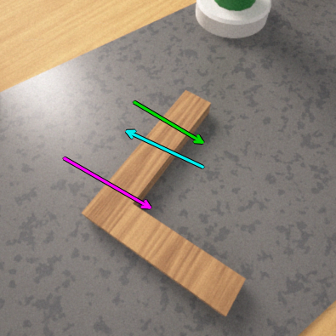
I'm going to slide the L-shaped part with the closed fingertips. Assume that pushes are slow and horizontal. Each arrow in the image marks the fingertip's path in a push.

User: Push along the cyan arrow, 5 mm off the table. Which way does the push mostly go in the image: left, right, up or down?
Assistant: left

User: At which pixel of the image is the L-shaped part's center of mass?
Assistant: (160, 192)

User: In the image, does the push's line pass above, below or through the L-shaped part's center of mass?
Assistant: Above it

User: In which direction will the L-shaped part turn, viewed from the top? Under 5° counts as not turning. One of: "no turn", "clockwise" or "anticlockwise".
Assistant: anticlockwise
